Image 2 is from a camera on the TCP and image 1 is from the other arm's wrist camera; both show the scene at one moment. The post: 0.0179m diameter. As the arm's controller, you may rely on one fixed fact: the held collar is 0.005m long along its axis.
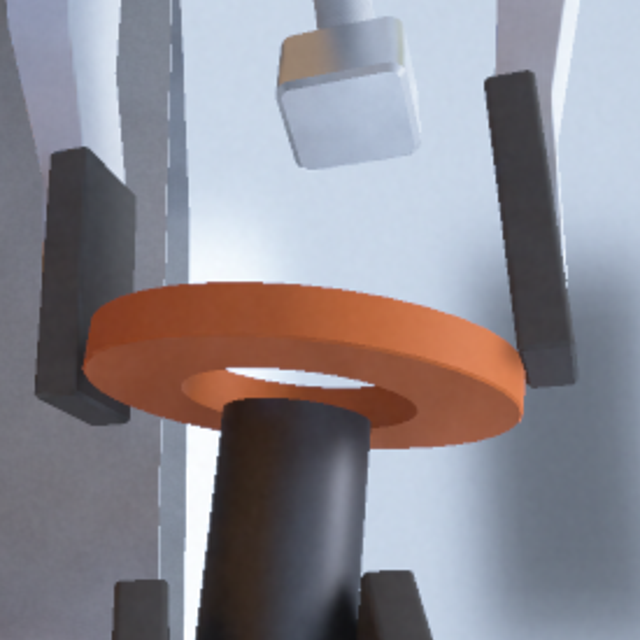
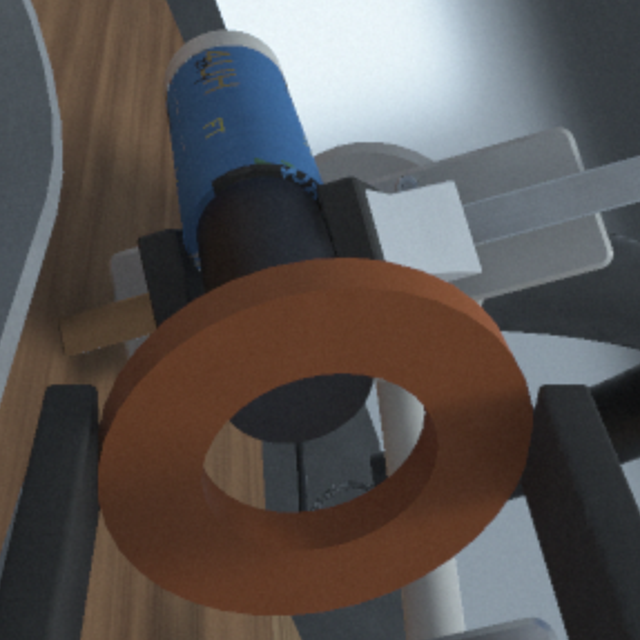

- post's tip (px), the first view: [296, 416]
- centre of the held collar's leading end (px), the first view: [297, 401]
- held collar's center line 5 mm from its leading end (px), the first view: [301, 359]
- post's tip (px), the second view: [297, 385]
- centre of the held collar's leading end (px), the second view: [312, 429]
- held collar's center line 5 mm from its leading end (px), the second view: [321, 463]
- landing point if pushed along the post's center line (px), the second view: [312, 428]
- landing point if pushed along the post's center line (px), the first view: [297, 402]
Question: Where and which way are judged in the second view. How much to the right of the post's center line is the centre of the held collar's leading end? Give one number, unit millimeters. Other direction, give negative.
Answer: 0
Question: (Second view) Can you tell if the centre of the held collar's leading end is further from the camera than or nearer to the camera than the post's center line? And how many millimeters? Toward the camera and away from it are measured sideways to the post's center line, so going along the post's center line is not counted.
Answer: further, 7 mm
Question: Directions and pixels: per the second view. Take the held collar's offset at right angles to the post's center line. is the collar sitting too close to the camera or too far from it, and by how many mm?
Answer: too far from the camera, 7 mm
